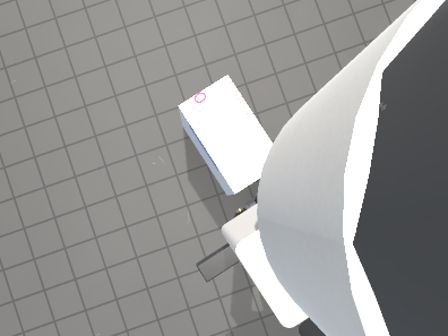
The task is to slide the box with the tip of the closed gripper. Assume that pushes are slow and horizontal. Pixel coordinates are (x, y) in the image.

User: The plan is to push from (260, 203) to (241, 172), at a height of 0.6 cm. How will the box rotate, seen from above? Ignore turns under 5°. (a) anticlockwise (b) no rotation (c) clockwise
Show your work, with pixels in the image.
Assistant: In the image, it goes mostly up.
The center of mass is at (227, 142). Projected to the push's height, it's at (224, 147).
The push's line passes through the center of mass.
Pushing up, through the center of mass, slides it with almost no turn.
Answer: b
